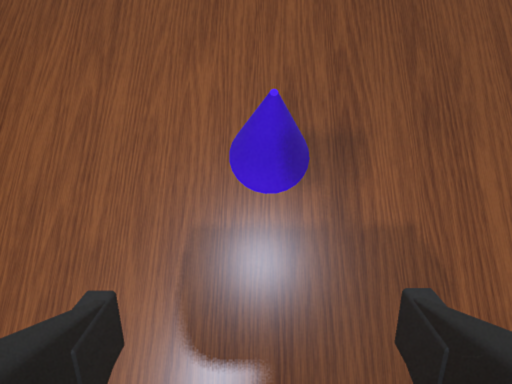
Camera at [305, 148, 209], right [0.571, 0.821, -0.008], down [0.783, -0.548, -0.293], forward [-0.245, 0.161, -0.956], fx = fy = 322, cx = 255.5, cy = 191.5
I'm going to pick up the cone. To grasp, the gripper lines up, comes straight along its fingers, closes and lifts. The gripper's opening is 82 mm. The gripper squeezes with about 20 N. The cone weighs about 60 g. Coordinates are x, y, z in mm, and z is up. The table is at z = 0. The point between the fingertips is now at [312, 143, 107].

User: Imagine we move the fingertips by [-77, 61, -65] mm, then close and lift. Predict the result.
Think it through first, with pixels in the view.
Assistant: Open fingertips: [198, 127] and [340, 126]
Their height above the table: 42 mm
Way in: clear.
The fingers overlap it by 21 mm from their tips.
Width at the pads: 26 mm
Once gripped, the pads press on it about 25° from head-on.
Weight: about 60 g
Center of mass: [270, 142]
The pads can hold that.
Answer: It's held firmly, and lifts cleanly.
